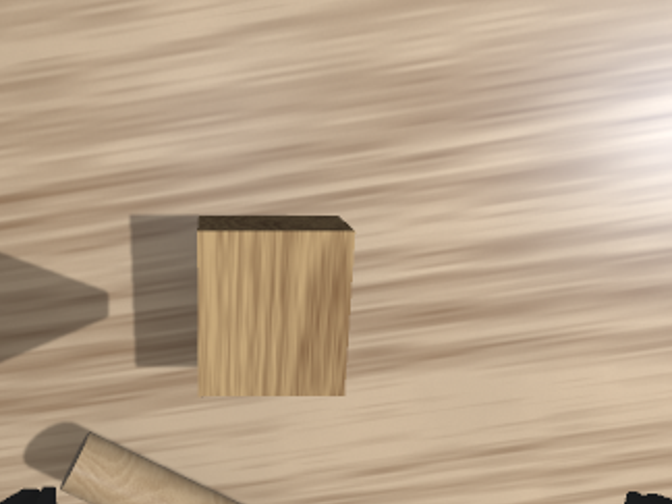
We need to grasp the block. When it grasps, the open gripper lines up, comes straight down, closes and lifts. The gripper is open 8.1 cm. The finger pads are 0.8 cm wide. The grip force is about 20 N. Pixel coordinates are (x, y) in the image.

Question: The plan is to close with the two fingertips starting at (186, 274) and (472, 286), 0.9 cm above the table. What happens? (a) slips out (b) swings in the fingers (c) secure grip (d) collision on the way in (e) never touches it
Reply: c
